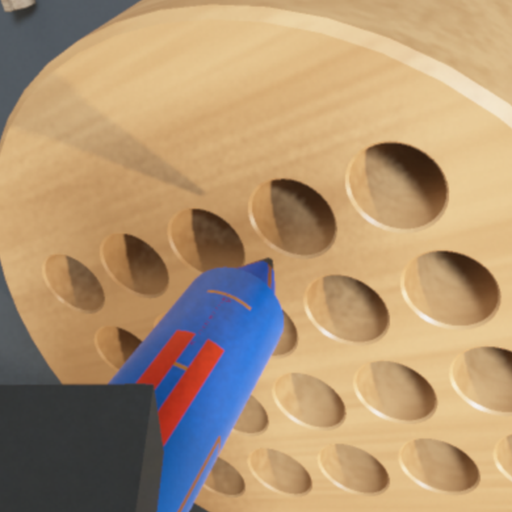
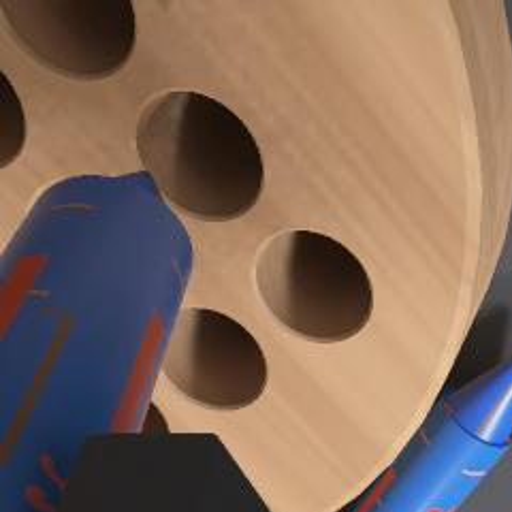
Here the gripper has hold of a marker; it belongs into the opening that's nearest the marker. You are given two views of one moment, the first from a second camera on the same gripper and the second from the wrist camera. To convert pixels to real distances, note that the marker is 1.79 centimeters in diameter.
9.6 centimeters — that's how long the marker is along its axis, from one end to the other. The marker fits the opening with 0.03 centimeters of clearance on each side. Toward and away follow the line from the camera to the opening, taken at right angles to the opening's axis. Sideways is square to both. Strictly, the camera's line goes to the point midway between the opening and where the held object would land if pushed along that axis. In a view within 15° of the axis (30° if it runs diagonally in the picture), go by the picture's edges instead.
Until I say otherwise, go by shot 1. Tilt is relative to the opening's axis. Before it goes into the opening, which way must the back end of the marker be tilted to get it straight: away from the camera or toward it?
The back end must be tilted 15° away from the camera.

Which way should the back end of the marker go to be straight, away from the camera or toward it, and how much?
Away from the camera, 15 degrees.

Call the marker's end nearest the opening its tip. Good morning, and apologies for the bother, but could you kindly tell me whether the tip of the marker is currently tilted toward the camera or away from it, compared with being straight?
Away

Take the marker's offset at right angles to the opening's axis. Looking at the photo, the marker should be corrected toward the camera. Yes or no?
Yes
